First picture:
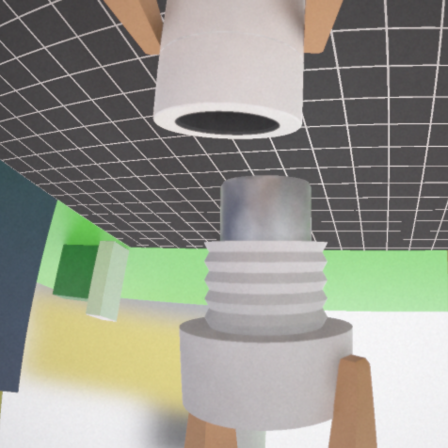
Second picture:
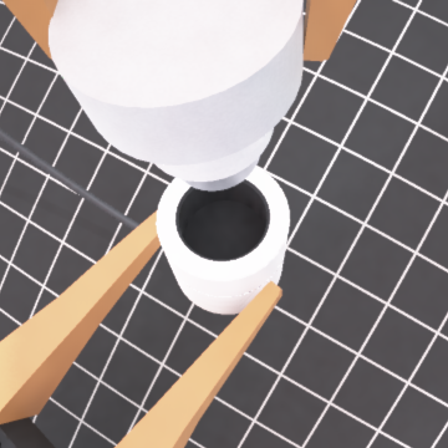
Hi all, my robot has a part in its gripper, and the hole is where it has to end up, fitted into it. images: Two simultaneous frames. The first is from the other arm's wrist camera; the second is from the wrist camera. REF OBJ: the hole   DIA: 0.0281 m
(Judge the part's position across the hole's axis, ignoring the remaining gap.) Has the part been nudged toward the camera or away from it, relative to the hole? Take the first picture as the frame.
Away from it
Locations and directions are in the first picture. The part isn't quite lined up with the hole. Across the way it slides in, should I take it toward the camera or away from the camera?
toward
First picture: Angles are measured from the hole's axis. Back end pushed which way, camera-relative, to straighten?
Away from the camera.
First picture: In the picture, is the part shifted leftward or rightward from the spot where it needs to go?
It's shifted rightward.
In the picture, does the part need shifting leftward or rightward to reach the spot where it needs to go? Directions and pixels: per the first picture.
It needs shifting leftward.
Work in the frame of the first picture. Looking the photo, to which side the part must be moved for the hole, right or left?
Left
